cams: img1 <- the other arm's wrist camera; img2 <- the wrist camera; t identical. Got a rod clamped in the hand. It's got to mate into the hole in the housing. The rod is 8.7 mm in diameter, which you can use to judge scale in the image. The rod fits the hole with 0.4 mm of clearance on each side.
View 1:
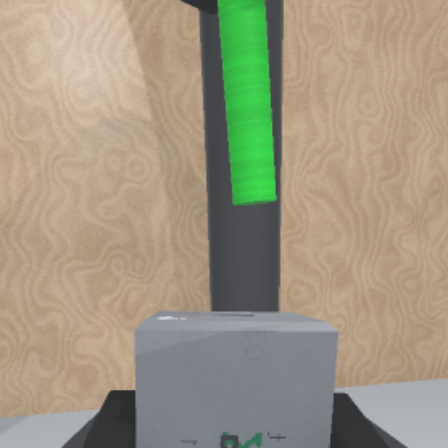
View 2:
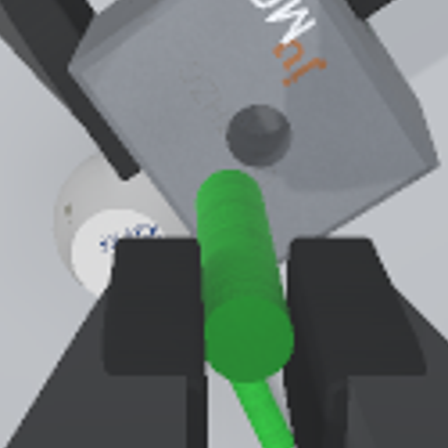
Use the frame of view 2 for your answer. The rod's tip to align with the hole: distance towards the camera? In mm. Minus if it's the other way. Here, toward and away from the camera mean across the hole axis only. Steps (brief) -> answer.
View 2: tip at [229, 202], hole at [259, 136]
View 1: tip at [254, 202], hole at [233, 315]
Let g be the gap along the axis, d the offset away from view 2's camera, and s the offset to the right in view 2
s ≈ -3.4 mm
In view 2 it looks 8.4 mm out along the axis: 0.32 g + 0.95 d + 0.03 s = 8.4
In view 1 it looks 22.4 mm out along the axis: 1.0 g + 0.04 d + 0.03 s = 22.4
Solving: g = 22.4 mm, d = 1.4 mm
So: 1.4
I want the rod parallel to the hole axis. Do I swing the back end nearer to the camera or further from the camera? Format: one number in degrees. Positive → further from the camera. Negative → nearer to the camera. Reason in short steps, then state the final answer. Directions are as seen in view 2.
Tip at [229, 202]
30 mm back along its center line: [239, 278]
If it were straight, that would be at [220, 304]
The difference has a component of 26.5 px nearer to the camera
At about 8.45 px/mm, that's 26.5 / 8.45 = 3.1 mm
Its back end leans asin(3.1 / 30) = 6° that way, so its tip points further from the camera
So: 6
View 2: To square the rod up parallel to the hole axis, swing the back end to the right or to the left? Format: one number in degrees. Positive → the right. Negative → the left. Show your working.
Tip at [229, 202]
30 mm back along its center line: [239, 278]
If it were straight, that would be at [220, 304]
The difference has a component of 17.7 px to the right
At about 9.28 px/mm, that's 17.7 / 9.28 = 1.9 mm
Its back end leans asin(1.9 / 30) = 4° that way, so its tip points to the left
So: -4
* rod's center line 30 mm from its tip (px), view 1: [243, 30]
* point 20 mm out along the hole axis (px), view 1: [236, 216]
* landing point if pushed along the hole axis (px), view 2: [234, 144]
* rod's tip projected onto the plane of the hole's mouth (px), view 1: [250, 315]
